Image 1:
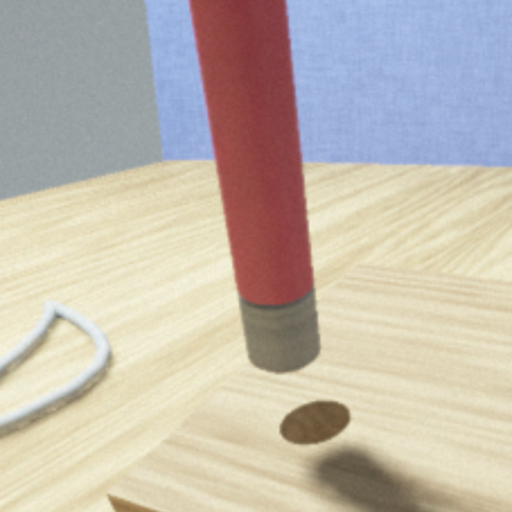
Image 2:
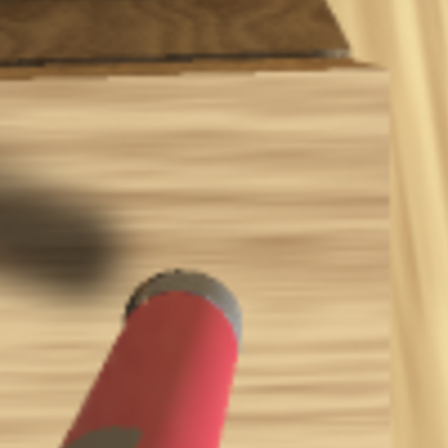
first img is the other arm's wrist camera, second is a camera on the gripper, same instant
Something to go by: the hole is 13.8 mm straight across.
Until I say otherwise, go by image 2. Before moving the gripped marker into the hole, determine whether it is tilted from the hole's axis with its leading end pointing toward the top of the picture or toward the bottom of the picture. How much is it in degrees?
1° up
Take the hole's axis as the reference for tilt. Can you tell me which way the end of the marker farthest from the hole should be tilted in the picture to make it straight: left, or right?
Right
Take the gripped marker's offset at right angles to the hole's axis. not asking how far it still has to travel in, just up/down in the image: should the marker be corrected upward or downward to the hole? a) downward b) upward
a
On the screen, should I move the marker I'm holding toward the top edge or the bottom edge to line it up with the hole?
bottom
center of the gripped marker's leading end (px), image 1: (284, 354)
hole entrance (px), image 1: (315, 421)
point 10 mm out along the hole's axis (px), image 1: (303, 378)
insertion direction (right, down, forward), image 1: [0.20, 0.77, 0.60]
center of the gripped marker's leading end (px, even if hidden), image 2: (187, 324)
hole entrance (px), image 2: (178, 324)
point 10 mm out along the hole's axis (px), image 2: (184, 339)
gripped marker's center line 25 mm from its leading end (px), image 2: (170, 370)
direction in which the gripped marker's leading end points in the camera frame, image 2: [0.15, -0.16, 0.97]
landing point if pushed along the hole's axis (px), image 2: (175, 299)
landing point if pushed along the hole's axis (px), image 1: (306, 432)
